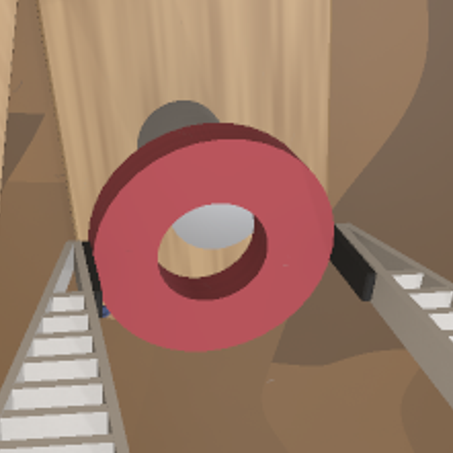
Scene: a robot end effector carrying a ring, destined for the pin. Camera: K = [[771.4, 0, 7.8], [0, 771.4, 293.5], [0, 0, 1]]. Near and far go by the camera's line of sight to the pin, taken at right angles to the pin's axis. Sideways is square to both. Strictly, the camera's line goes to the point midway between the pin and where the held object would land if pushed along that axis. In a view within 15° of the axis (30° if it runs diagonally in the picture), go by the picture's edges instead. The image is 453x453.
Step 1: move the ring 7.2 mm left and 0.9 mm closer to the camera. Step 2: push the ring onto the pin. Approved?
Not yet. That move goes the wrong way. Move the ring 7.2 mm right and 0.9 mm closer to the camera. Then push it straight on.
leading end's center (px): (201, 232)
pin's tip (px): (218, 204)
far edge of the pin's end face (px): (240, 241)
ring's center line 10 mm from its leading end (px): (211, 250)
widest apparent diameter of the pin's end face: 105 px
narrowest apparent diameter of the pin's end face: 88 px
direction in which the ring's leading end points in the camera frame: [-0.02, -0.52, 0.85]
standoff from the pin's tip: 6.4 mm
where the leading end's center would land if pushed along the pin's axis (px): (195, 221)
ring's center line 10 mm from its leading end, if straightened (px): (211, 250)
